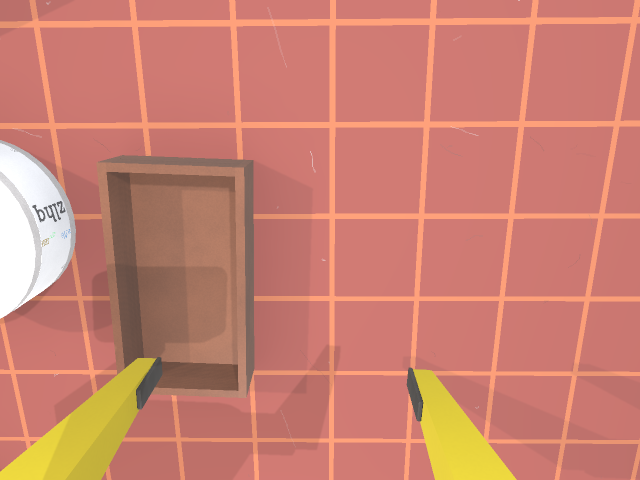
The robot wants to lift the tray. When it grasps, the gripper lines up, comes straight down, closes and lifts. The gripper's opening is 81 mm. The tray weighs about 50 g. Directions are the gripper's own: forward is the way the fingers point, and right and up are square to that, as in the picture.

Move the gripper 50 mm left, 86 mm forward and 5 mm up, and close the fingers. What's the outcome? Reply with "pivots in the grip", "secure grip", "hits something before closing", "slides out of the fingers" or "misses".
secure grip

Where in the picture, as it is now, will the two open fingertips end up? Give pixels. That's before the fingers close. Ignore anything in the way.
(119, 259) and (280, 266)

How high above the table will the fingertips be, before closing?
8 mm
